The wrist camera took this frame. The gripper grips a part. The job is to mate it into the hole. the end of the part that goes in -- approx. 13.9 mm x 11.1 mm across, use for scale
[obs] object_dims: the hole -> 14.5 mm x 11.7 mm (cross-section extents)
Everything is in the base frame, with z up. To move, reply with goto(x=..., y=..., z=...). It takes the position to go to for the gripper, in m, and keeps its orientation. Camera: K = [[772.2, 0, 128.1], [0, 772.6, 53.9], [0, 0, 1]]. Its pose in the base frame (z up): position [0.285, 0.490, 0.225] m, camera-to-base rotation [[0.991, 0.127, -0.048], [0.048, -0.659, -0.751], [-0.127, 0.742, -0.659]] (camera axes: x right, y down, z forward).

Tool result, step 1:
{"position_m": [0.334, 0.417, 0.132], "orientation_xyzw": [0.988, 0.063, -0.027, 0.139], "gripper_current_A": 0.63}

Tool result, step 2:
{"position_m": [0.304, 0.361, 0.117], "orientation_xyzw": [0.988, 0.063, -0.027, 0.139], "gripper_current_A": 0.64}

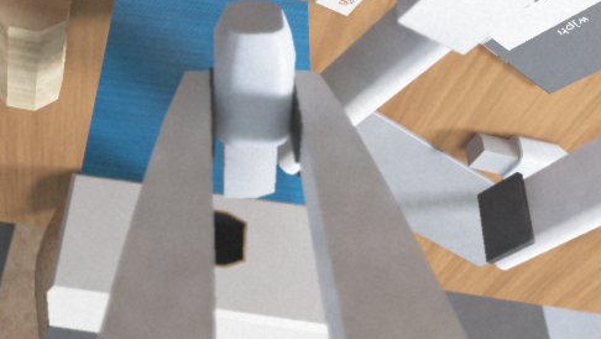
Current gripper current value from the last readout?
0.64 A
